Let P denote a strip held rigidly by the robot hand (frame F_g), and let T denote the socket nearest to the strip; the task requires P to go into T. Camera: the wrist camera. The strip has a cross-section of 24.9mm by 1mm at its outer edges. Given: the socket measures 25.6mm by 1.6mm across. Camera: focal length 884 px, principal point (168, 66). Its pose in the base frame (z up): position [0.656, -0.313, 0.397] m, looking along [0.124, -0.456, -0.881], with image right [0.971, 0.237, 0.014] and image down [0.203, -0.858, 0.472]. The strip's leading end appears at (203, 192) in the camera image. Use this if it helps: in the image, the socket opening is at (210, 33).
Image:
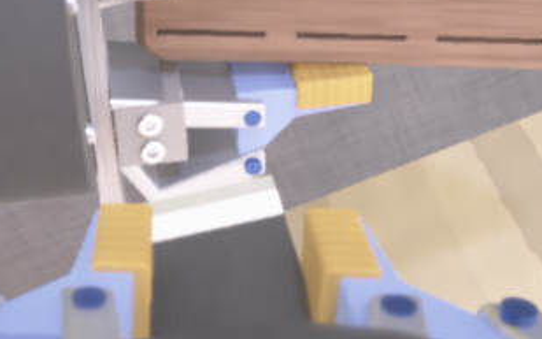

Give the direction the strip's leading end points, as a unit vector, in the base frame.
[-0.11, 0.04, -0.99]
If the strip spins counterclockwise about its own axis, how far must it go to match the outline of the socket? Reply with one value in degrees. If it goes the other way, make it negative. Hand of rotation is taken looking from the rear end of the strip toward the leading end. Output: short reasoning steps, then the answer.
Across its leading end, its midline runs from (135, 207) to (271, 176)
Matched to the socket, that would run from (133, 195) to (271, 188)
So it's rolled about 13° counterclockwise
So: -13
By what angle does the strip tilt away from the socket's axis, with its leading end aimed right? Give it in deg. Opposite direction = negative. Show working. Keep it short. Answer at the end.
Leading end at (203, 192)
20 mm back along its center line: (220, 273)
If it were straight, that would be at (206, 274)
The difference has a component of 14.7 px right
At about 6.31 px/mm, that's 14.7 / 6.31 = 2.3 mm
Its rear end leans asin(2.3 / 20) = 7° that way, so its leading end points left
So: -7
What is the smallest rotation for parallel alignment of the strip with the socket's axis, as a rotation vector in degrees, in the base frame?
[2, -6, 0]
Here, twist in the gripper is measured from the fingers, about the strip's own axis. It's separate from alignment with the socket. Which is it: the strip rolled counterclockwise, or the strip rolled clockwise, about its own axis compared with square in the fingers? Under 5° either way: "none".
Counterclockwise
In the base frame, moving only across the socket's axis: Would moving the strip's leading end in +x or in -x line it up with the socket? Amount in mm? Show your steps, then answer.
Move right ≈ 3.1 mm, along [0.95, 0.30, 0.03]
Move away from the camera ≈ 1.0 mm, along [0.30, -0.95, -0.07]
x: 3.1 × 0.95 + 1.0 × 0.3 = 3.2 mm
So: +x, 3.2 mm
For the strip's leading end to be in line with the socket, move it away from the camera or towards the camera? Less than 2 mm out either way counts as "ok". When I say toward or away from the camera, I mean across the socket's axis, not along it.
ok
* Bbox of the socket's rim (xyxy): [155, 29, 265, 38]
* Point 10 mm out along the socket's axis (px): (212, 56)
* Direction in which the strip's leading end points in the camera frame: [-0.11, -0.53, 0.84]
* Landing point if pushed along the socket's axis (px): (197, 31)
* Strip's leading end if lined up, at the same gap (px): (220, 195)
